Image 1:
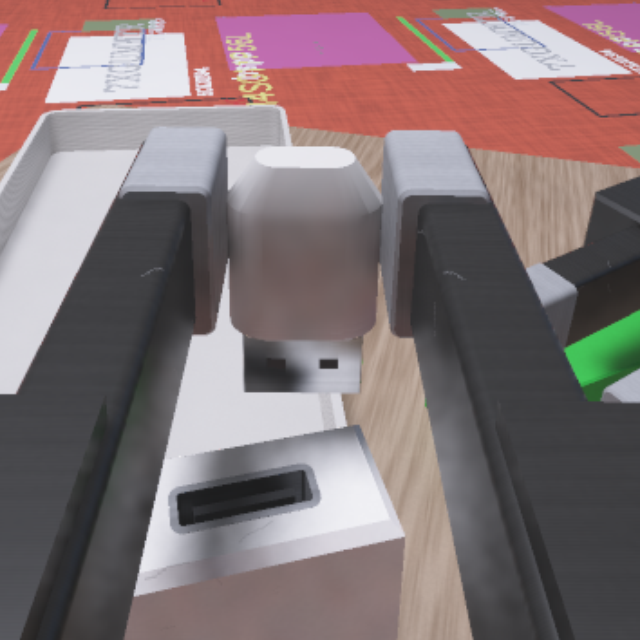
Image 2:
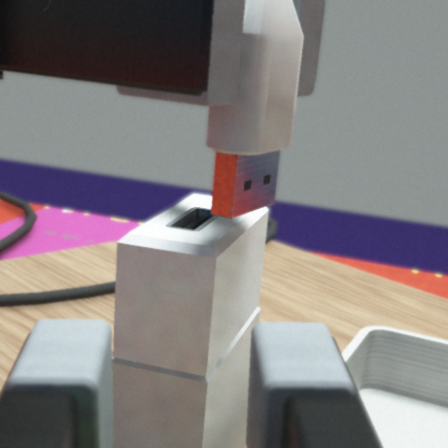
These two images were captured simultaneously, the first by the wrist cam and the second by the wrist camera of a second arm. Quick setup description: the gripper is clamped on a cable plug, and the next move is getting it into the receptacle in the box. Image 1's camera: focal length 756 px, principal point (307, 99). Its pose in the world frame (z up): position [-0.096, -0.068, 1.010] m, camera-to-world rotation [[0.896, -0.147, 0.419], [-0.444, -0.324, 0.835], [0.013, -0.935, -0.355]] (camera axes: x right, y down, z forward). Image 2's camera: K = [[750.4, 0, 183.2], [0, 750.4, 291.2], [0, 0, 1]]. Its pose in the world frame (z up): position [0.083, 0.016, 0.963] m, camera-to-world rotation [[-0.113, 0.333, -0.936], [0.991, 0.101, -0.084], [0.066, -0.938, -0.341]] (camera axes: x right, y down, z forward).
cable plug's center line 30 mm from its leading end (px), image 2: (259, 42)
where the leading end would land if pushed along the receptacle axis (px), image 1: (301, 415)
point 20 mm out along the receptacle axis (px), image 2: (203, 121)
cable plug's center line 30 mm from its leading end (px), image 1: (304, 206)
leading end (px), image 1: (302, 383)
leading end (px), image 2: (243, 209)
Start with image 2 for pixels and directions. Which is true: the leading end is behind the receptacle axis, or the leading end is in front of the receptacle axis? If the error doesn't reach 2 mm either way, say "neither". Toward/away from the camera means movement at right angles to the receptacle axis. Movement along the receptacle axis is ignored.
in front
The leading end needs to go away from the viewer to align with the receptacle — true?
yes
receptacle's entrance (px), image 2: (195, 218)
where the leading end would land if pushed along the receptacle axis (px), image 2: (240, 240)
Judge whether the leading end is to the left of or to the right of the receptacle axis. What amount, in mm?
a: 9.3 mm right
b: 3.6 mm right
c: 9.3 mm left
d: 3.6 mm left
a
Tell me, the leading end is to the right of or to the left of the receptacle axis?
right
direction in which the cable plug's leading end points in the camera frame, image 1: [-0.01, 0.93, 0.36]
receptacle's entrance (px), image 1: (244, 497)
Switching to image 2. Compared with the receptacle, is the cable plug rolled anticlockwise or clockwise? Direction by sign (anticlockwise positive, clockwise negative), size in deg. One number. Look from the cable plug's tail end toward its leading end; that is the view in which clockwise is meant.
-14
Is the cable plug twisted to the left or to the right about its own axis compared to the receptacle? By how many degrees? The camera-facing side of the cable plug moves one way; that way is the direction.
left, 14°
